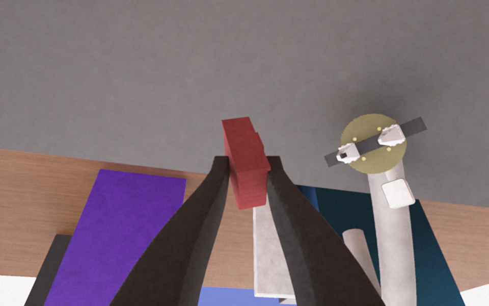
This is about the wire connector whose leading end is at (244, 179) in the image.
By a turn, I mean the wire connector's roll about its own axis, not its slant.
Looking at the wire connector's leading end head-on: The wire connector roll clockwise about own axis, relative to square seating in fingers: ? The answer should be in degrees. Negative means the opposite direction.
13
